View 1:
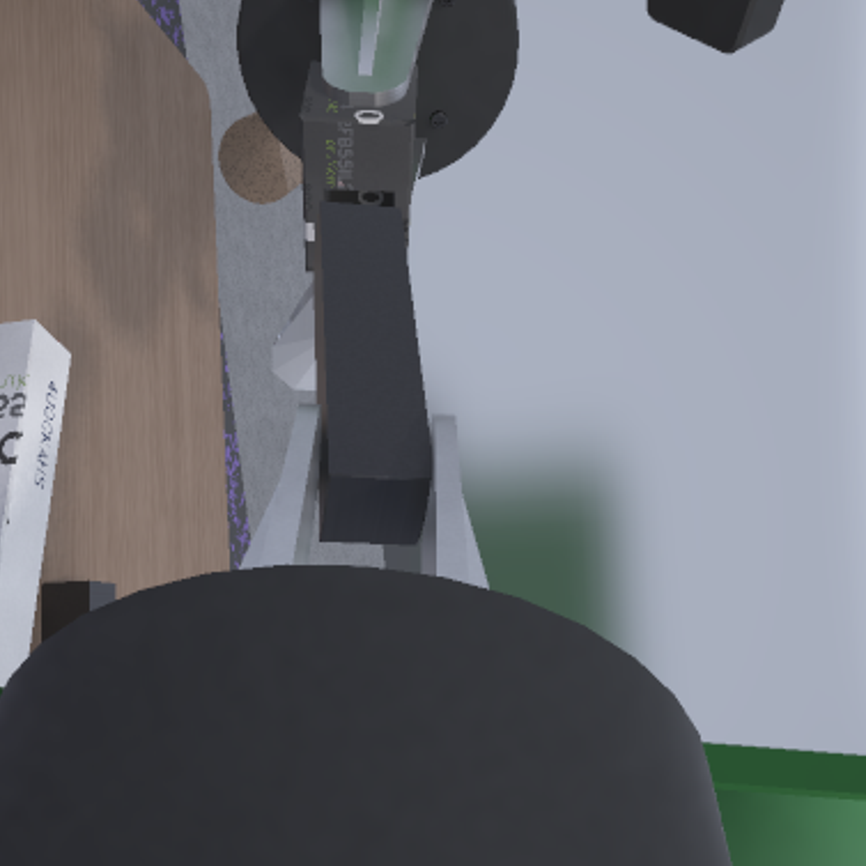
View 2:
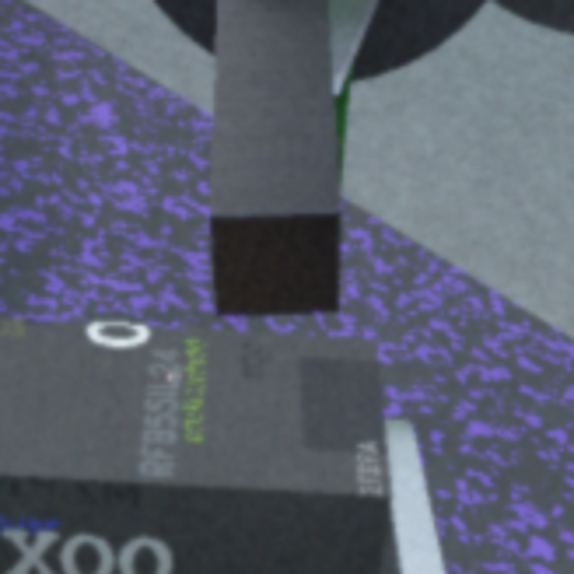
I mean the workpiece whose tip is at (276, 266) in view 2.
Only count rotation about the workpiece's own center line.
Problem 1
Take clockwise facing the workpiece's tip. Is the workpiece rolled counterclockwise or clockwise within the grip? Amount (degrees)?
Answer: 4° counterclockwise
